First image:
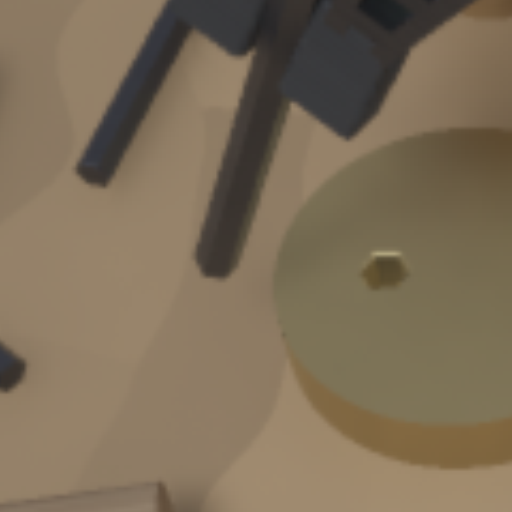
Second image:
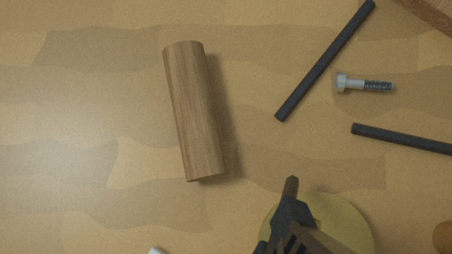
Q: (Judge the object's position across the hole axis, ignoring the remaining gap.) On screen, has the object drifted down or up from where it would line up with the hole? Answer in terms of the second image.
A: Up
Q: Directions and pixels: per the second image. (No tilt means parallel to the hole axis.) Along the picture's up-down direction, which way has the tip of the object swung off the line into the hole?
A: Upward
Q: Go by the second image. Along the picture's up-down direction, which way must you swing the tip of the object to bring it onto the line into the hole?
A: Downward
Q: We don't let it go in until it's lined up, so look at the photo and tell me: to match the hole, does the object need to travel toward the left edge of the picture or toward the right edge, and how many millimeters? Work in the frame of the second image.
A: Toward the right edge, 10 mm
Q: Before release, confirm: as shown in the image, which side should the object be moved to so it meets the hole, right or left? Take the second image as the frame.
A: Right
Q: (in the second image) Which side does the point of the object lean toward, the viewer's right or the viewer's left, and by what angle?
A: The viewer's right, 10°
